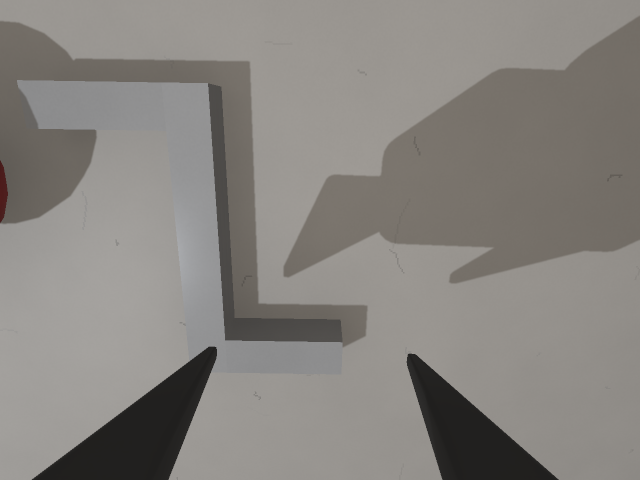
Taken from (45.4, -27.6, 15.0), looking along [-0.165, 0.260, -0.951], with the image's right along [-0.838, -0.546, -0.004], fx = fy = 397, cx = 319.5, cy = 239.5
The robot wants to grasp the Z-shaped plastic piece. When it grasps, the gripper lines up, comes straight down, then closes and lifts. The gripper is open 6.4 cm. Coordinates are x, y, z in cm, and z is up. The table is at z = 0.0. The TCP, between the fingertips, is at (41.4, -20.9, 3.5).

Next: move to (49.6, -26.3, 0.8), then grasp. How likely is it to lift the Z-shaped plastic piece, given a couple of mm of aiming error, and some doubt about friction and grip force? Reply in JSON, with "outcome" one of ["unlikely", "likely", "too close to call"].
{"outcome": "unlikely"}

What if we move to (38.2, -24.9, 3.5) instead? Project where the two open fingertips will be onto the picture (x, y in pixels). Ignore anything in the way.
(362, 309) and (559, 316)

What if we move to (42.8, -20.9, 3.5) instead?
(180, 332) and (374, 339)

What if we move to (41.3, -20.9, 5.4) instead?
(202, 390) and (422, 397)
